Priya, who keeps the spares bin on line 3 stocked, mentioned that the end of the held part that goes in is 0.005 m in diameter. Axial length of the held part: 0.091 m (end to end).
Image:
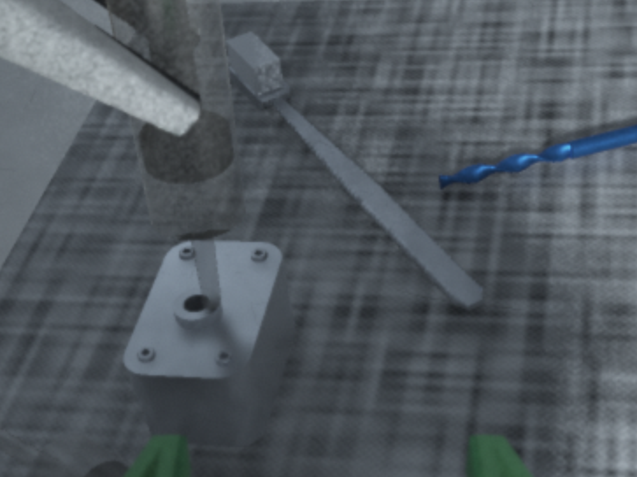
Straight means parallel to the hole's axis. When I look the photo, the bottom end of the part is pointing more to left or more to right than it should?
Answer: left

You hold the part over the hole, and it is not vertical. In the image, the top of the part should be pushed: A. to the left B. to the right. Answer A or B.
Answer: A

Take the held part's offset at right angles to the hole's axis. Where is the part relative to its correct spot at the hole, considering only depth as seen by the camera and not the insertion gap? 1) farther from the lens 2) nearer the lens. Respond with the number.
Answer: 2

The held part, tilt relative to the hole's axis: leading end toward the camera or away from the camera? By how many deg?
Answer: toward, 3 deg

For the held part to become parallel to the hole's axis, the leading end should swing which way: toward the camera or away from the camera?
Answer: away

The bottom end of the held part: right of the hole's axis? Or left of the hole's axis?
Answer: right

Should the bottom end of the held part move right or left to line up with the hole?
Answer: left
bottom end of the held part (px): (212, 303)
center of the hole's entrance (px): (196, 303)
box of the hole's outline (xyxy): [183, 294, 209, 312]
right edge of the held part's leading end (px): (221, 301)
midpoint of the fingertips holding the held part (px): (192, 79)
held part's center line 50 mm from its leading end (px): (177, 88)
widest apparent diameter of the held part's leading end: 18 px
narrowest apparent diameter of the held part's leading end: 11 px
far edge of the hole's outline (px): (194, 294)
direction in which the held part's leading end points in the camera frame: [0.05, 0.68, 0.73]

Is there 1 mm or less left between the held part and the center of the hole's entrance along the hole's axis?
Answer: yes
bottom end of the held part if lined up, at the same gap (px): (195, 302)
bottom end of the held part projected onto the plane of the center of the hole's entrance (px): (212, 304)
